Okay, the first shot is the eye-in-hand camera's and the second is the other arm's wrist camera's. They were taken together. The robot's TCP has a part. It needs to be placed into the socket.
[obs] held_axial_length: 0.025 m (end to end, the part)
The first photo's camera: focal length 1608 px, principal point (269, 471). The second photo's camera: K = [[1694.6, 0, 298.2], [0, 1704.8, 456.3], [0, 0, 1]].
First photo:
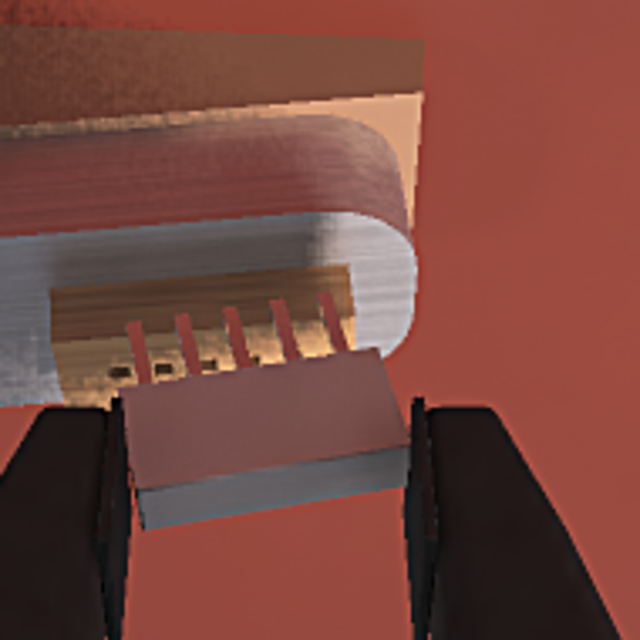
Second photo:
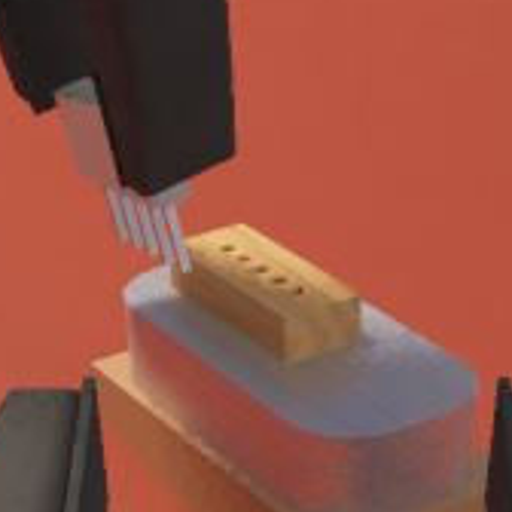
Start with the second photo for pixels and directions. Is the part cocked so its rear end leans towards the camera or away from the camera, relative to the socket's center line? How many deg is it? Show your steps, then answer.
Leading end at (153, 254)
10 mm back along its center line: (136, 194)
If it were straight, that would be at (148, 192)
The difference has a component of 0.4 px away from the camera
At about 2.5 px/mm, that's 0.4 / 2.5 = 0.2 mm
Its rear end leans asin(0.2 / 10) = 1° that way, so its leading end points towards the camera
Answer: Away, 1°

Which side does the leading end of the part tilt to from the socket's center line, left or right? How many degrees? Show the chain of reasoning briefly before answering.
Leading end at (153, 254)
10 mm back along its center line: (136, 194)
If it were straight, that would be at (148, 192)
The difference has a component of 12.8 px left
At about 6.64 px/mm, that's 12.8 / 6.64 = 1.9 mm
Its rear end leans asin(1.9 / 10) = 11° that way, so its leading end points right
Answer: Right, 11°

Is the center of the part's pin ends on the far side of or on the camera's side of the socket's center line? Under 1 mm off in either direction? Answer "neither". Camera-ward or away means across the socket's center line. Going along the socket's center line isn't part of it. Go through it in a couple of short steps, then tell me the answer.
The second photo: leading end at (153, 254), socket at (261, 268)
The first photo: leading end at (229, 312), socket at (207, 367)
Let g be the gap along the axis, d the offset away from the second photo's camera, and s the offset to the right in the second photo
s ≈ -16.9 mm
In the second photo it looks 2.7 mm out along the axis: 0.91 g + 0.41 d + 0.01 s = 2.7
In the first photo it looks 2.8 mm across the axis (right is positive): 0.87 d - 0.5 s = 2.8
Solving: g = 6.1 mm, d = -6.5 mm
Answer: Camera's side
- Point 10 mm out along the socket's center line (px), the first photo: (213, 438)
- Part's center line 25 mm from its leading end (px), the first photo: (275, 486)
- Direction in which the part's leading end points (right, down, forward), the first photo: [-0.19, -0.73, 0.66]
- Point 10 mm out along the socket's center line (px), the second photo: (259, 209)
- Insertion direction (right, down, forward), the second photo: [0.02, 0.86, 0.51]
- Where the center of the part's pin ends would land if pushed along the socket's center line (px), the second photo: (155, 290)
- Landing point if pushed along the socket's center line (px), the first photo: (224, 267)
